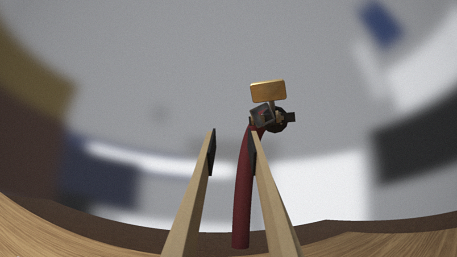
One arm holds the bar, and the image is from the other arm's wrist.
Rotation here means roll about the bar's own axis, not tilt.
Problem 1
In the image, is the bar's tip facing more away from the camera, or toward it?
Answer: Toward
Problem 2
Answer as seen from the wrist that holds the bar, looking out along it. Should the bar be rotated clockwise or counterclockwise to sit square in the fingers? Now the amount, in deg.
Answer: Counterclockwise, 19°
